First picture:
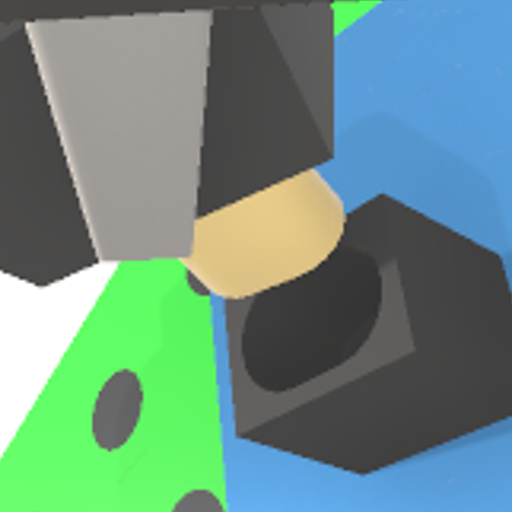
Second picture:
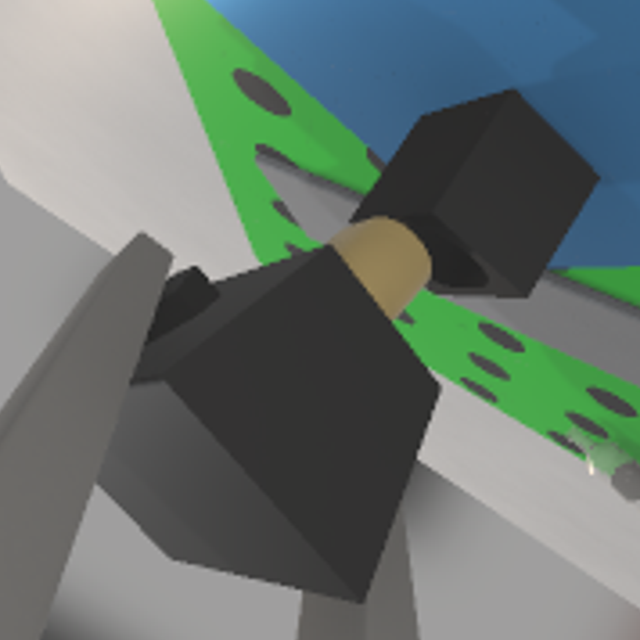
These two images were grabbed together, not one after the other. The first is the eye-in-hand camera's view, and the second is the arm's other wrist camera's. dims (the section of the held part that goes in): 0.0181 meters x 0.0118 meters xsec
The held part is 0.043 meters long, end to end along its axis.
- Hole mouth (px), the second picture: (432, 258)
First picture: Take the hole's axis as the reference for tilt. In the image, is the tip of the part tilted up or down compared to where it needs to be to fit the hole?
down
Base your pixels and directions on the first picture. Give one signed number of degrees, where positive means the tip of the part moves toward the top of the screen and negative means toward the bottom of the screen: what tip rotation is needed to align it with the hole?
18.0
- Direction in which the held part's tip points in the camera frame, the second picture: [0.56, -0.64, 0.53]
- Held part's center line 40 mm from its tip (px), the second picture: (185, 466)
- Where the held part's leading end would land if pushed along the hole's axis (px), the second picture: (401, 228)
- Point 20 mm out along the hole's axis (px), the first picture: (166, 258)
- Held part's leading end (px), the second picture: (384, 254)
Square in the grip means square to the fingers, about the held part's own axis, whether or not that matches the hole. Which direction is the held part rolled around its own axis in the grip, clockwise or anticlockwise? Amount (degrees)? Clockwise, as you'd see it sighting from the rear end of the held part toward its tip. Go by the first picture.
Clockwise, 1.4°
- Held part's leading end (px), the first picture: (276, 247)
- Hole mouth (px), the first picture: (307, 316)
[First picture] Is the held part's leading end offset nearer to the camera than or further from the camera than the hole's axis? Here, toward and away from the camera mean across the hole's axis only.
Further
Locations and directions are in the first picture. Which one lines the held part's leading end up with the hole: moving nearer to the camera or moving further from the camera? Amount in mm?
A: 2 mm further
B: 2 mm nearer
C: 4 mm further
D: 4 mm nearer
D
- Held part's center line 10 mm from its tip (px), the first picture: (223, 190)
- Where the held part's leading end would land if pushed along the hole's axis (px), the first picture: (304, 260)
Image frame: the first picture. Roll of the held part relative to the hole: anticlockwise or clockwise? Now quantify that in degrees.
0.0°
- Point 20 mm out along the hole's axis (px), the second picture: (357, 374)
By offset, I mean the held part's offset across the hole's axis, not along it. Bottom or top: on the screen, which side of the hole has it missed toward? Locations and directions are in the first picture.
top
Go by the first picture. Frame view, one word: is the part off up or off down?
up
